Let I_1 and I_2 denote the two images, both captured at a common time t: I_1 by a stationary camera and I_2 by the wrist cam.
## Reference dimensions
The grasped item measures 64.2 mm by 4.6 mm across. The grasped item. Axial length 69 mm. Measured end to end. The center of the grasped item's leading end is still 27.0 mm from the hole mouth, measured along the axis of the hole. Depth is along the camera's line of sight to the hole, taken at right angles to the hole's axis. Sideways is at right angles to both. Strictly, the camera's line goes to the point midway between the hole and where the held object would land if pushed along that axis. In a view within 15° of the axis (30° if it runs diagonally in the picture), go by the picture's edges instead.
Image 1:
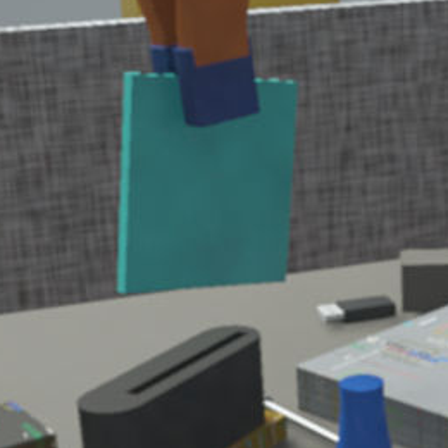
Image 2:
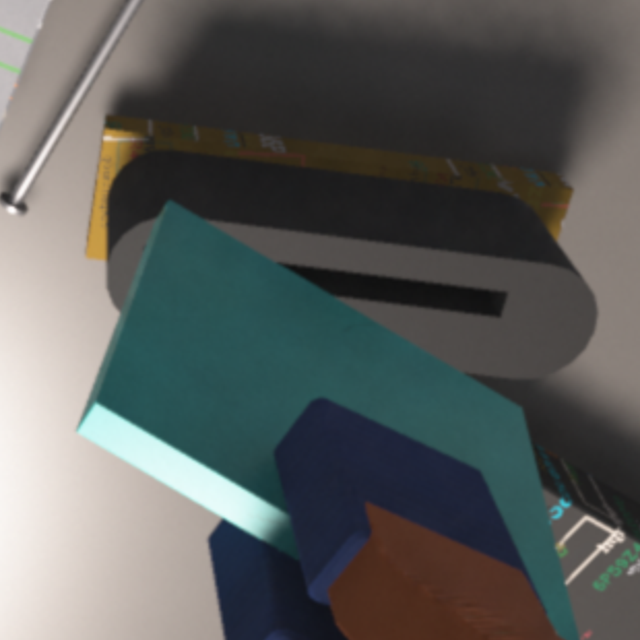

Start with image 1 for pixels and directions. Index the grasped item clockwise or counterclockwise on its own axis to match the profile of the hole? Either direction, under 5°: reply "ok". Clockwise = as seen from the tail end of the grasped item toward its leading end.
Counterclockwise

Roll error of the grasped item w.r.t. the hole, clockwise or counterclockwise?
Clockwise

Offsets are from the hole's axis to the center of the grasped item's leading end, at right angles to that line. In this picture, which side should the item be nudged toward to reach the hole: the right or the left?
It should be nudged toward the left.

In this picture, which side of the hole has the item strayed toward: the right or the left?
It has strayed toward the right.

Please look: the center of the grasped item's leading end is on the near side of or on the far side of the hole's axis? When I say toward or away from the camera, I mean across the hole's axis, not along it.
Near side

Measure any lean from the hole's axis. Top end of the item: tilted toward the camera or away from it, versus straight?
Away

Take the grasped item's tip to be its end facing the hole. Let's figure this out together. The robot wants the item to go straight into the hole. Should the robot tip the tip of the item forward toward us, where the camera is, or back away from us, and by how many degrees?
Back away from us, 6 degrees.

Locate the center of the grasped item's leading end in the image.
x=205, y=286

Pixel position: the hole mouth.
x=190, y=361

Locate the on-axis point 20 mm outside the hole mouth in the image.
x=185, y=306

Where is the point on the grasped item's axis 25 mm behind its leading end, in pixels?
x=208, y=212

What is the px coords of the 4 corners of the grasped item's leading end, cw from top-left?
x=117, y=291, x=278, y=279, x=285, y=282, x=124, y=294

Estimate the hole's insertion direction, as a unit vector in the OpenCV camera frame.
[0.04, 0.94, 0.34]

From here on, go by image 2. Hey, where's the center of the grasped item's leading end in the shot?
x=338, y=315

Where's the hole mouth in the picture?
x=323, y=281

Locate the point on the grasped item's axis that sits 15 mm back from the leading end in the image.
x=337, y=355

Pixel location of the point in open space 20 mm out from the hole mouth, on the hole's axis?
x=340, y=334

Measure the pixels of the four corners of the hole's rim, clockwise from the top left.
x=144, y=245, x=508, y=292, x=500, y=317, x=139, y=271

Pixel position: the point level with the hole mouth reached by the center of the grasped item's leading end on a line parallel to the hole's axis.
x=315, y=245

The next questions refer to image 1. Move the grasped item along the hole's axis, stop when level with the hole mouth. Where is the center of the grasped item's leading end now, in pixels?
x=211, y=361

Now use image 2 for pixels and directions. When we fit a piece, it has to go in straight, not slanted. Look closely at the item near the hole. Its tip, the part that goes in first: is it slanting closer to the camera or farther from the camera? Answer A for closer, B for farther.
B

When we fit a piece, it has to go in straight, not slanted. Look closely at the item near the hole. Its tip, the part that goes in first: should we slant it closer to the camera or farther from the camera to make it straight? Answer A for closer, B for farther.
A
